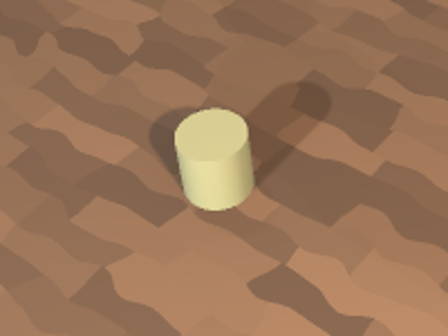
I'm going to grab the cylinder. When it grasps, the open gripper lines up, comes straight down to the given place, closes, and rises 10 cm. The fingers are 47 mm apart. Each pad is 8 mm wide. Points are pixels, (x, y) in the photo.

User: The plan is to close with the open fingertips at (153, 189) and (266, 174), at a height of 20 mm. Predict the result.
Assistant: A finger catches its edge, and pushes it aside.
